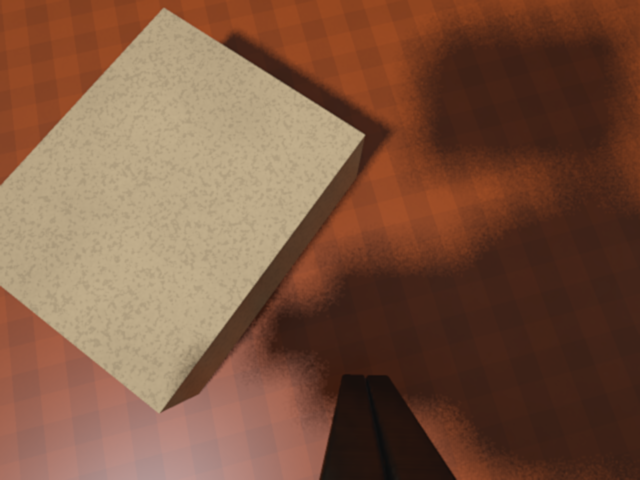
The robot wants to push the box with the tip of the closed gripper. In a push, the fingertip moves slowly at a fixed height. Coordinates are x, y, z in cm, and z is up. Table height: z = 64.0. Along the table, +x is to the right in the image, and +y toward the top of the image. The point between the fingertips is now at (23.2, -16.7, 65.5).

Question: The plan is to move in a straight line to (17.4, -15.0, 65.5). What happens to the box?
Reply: It slides, and turns clockwise by about 30° (seen from above).

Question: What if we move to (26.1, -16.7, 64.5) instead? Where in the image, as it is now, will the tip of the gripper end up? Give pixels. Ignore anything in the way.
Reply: (469, 385)

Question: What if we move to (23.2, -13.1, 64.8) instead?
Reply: (358, 250)

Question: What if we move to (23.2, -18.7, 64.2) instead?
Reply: (361, 468)

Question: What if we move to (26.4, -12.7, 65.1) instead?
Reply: (478, 235)

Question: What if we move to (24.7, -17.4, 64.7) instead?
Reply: (419, 417)

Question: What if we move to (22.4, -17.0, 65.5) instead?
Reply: (333, 403)
